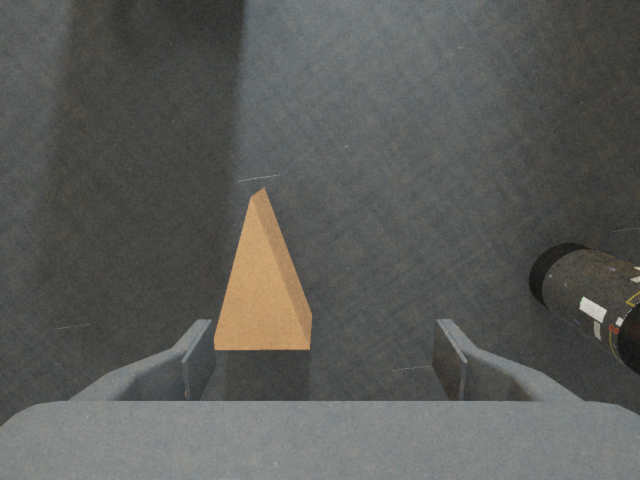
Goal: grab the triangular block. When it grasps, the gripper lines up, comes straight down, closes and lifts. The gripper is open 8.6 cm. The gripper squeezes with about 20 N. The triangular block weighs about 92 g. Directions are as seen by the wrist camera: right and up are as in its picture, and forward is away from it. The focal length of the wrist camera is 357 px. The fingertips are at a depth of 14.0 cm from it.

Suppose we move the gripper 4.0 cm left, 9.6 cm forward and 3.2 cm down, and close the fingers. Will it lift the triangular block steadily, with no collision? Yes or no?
No
